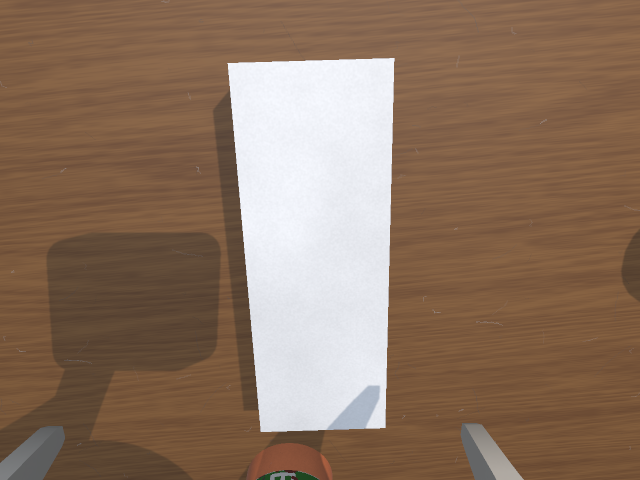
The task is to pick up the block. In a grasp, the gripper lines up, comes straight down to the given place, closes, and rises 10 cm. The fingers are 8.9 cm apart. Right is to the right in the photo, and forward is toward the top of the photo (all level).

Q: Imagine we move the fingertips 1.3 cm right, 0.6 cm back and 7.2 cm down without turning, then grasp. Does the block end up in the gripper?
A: Yes.
